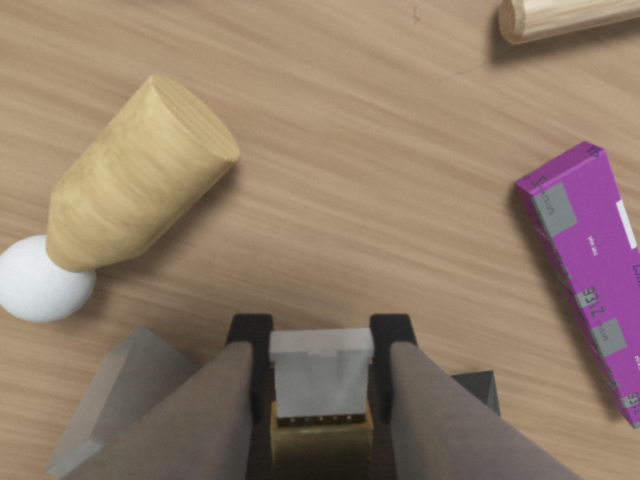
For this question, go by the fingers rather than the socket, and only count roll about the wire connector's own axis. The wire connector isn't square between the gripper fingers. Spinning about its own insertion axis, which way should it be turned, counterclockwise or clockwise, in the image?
clockwise
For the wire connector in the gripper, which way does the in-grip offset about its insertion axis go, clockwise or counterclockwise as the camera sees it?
counterclockwise
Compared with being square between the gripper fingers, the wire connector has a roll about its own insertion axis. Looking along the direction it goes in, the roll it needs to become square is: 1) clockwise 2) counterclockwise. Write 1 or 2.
1
